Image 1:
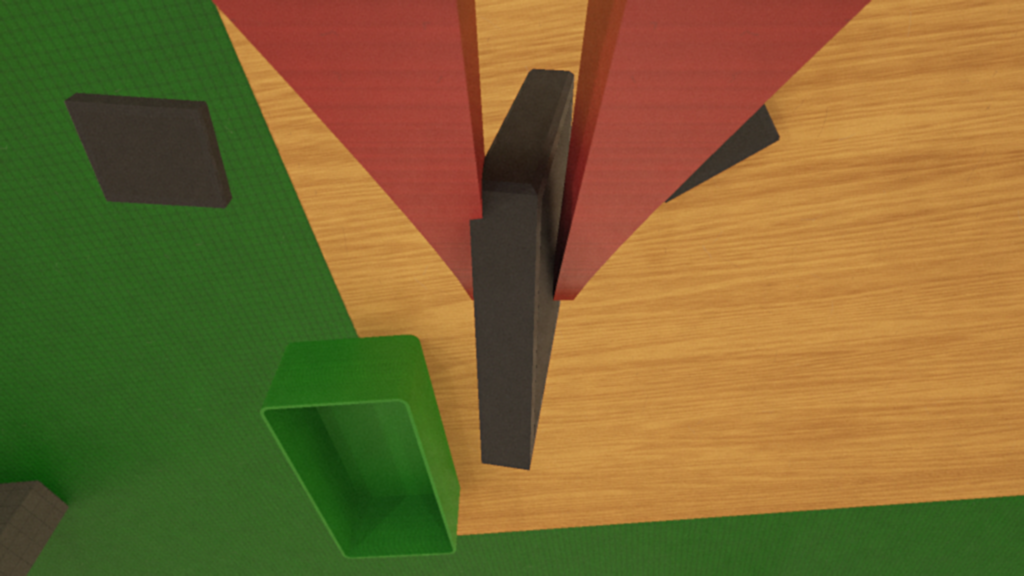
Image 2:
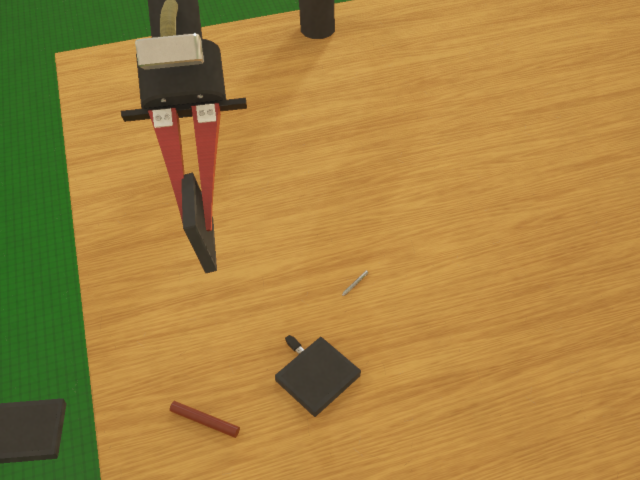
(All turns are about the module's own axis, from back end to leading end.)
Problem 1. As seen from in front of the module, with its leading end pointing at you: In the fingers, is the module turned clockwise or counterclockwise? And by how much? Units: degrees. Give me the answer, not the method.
counterclockwise, 10°

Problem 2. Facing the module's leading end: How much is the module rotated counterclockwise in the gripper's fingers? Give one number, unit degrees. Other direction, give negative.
10
